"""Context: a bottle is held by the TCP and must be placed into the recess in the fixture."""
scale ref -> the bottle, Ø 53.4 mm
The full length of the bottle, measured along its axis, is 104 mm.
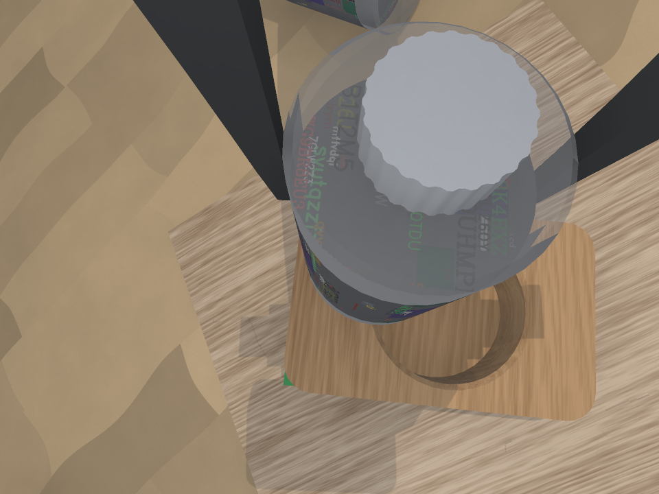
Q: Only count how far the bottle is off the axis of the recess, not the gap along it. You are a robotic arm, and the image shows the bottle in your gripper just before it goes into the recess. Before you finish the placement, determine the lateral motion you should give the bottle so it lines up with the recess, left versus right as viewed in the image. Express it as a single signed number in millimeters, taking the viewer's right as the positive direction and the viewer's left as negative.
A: +30 mm
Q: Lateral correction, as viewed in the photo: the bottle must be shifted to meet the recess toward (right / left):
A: Right
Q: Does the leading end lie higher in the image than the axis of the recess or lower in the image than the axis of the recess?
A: Higher
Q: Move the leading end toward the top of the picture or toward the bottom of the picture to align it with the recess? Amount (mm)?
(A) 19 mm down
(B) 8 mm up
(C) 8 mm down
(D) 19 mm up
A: A
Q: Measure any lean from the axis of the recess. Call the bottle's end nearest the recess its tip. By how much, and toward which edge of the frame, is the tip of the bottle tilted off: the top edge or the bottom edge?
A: 2° toward the bottom edge
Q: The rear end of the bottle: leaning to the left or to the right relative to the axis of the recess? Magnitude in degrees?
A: 1 degree right
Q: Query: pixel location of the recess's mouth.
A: (451, 305)
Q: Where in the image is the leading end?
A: (376, 253)
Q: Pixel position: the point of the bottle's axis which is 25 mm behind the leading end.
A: (385, 237)
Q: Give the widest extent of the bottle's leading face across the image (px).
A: 131
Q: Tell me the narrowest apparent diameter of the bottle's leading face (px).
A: 126
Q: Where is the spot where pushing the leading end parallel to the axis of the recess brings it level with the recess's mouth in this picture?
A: (373, 259)
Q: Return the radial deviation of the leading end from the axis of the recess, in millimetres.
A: 36
